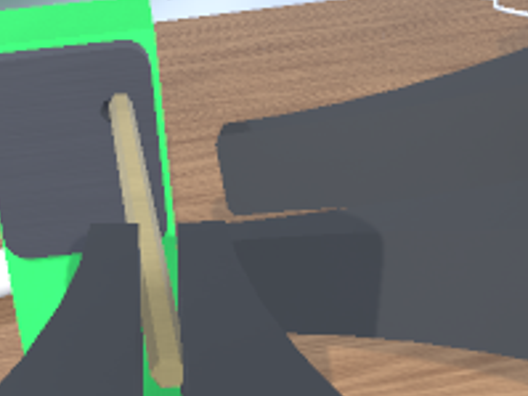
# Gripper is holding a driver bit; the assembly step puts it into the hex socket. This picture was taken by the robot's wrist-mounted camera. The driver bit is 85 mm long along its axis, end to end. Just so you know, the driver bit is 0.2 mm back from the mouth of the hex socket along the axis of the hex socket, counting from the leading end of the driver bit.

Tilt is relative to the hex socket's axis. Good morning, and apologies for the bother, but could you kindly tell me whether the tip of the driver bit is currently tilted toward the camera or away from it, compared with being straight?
Toward
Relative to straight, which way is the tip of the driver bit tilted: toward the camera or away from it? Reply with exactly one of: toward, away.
toward
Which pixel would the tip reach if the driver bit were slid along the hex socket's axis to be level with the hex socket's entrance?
[120, 103]
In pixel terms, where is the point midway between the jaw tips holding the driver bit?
[159, 285]
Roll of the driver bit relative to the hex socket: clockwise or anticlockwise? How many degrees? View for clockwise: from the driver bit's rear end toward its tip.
Can't tell exactly from this view: probably between 11° clockwise and 17° anticlockwise. A closer look or another angle would help.
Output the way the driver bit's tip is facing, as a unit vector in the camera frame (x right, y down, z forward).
[-0.11, -0.49, 0.86]
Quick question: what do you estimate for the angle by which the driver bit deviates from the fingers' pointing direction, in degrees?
6°
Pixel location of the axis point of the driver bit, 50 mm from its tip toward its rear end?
[143, 227]
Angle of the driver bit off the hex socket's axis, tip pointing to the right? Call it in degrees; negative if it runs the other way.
-3
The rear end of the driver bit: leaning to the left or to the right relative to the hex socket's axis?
Right
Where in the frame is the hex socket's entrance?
[112, 110]
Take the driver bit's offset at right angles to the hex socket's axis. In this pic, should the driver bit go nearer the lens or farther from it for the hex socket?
Farther
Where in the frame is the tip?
[120, 103]
